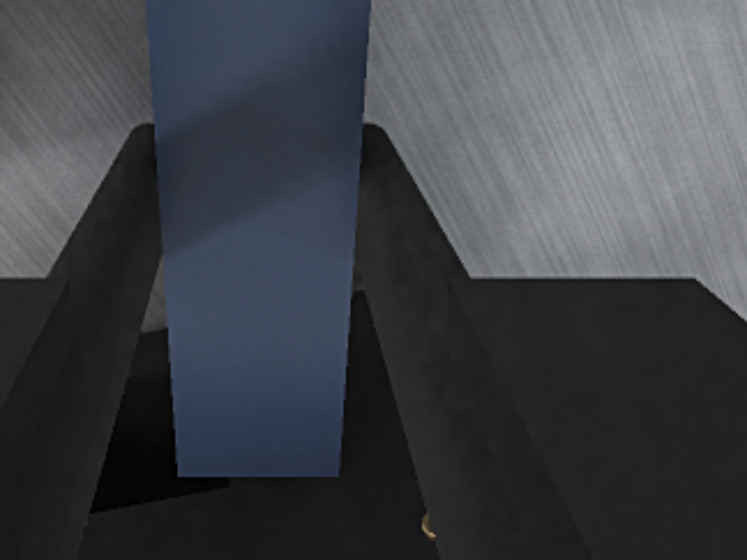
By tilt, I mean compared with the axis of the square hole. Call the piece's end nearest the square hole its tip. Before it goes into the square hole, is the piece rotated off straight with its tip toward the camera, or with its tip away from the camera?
It's rotated with its tip away from the camera.

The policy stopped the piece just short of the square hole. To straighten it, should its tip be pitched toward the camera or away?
Its tip should be pitched toward the camera.

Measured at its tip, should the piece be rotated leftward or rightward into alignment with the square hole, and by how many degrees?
Rightward, 10°

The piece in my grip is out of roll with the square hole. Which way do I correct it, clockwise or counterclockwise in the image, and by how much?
Counterclockwise, by 5°.

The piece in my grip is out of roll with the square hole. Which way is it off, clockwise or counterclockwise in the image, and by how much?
Clockwise, by 5°.

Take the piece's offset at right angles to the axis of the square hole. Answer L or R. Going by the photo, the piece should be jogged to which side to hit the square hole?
L
